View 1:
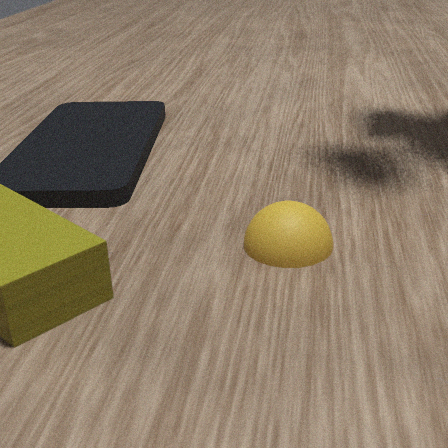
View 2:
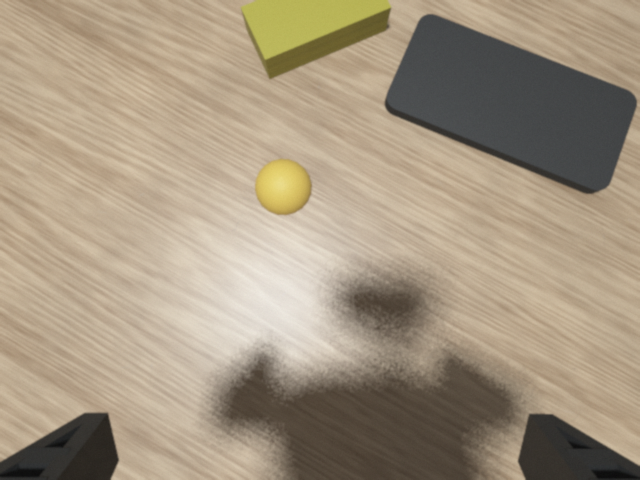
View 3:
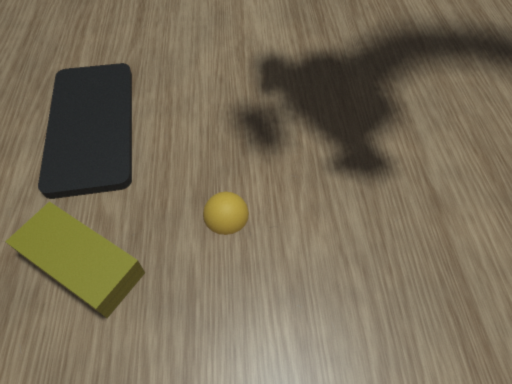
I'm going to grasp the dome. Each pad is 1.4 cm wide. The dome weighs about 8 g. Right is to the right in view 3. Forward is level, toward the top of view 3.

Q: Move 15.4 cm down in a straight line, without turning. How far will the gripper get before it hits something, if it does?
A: All the way
